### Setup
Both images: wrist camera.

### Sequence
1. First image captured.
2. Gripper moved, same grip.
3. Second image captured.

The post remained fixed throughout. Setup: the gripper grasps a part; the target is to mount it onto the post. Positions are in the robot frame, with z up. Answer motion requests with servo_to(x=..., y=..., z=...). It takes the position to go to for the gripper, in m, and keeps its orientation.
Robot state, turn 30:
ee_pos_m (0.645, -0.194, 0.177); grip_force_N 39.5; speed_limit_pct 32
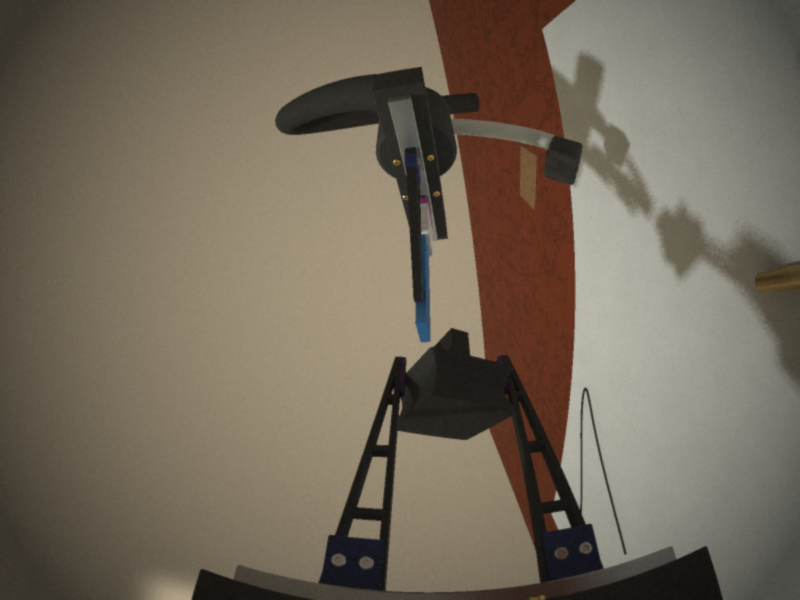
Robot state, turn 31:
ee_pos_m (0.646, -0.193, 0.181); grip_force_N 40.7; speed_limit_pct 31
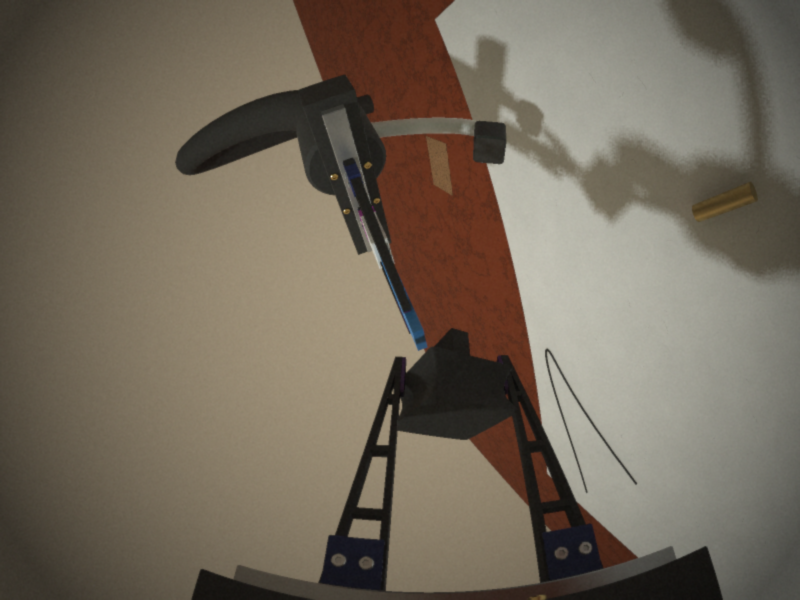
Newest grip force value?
40.7 N
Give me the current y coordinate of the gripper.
-0.193 m
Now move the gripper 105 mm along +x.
servo_to(x=0.751, y=-0.193, z=0.181)
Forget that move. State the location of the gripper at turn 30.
(0.645, -0.194, 0.177)
